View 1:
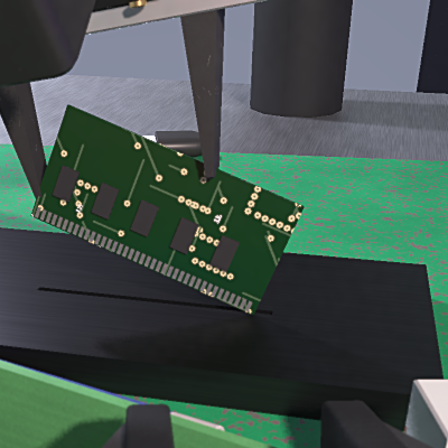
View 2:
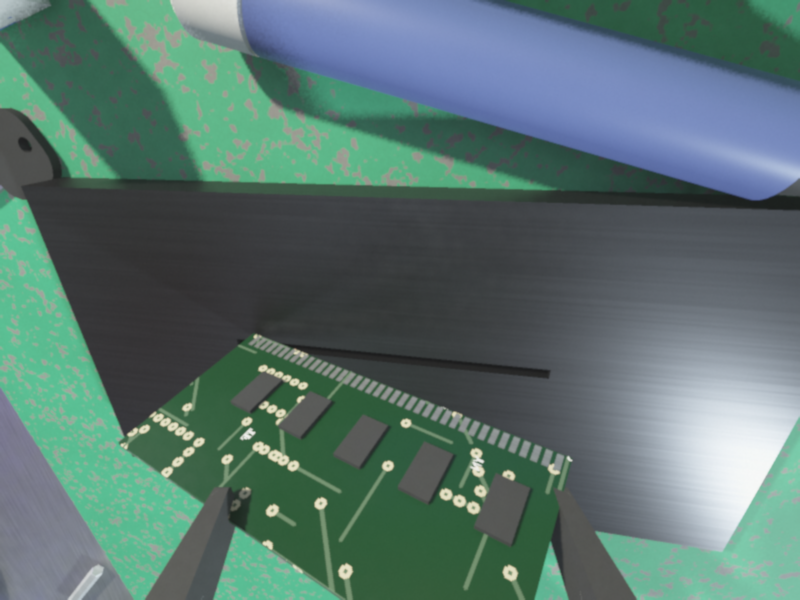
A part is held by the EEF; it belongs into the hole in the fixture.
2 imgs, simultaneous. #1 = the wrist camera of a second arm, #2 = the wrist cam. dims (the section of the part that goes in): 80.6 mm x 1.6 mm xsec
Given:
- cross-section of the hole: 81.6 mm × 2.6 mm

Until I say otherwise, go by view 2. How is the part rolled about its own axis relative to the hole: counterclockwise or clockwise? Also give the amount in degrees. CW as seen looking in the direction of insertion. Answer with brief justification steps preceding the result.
Across its leading end, its midline runs from (259, 337) to (561, 455)
Matched to the hole, that would run from (259, 337) to (561, 455)
So it's rolled about 0°
Answer: 0 degrees
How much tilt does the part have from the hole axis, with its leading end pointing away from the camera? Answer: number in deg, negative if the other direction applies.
-15
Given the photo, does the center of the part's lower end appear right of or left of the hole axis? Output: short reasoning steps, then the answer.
Leading end at (383, 385), hole at (383, 357)
Gap along the axis ≈ 13.6 mm
Pushed straight in, it lands at (394, 352)
Its miss has a component of 9.0 px right
Scale that way ≈ 3.93 px/mm
Offset = 9.0 / 3.93 = 2.3 mm
Answer: Right
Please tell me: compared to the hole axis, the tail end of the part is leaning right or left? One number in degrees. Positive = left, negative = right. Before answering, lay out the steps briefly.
Leading end at (383, 385)
30 mm back along its center line: (295, 499)
If it were straight, that would be at (344, 500)
The difference has a component of 47.9 px left
At about 5.9 px/mm, that's 47.9 / 5.9 = 8.1 mm
Its tail end leans asin(8.1 / 30) = 16° that way, so its leading end points right
Answer: 16
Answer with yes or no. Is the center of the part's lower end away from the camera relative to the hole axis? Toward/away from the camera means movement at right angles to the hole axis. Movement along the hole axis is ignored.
No
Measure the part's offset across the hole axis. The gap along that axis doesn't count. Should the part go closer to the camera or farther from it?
Farther
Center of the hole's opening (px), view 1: (151, 300)
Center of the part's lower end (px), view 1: (141, 264)
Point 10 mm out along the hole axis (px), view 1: (151, 273)
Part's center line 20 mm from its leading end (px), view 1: (163, 209)
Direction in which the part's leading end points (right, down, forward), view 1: [-0.36, 0.86, 0.37]
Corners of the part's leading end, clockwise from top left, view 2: (258, 334), (562, 453), (560, 458), (260, 339)
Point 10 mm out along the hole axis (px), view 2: (374, 381)
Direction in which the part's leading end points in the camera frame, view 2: [0.50, -0.54, 0.67]
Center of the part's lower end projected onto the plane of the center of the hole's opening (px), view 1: (141, 301)
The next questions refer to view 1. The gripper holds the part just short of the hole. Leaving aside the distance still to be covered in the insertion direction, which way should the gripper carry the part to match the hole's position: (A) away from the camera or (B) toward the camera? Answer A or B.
A
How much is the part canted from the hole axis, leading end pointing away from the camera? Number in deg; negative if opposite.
-5
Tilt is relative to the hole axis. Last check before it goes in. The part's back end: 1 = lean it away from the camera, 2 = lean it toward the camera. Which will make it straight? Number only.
2
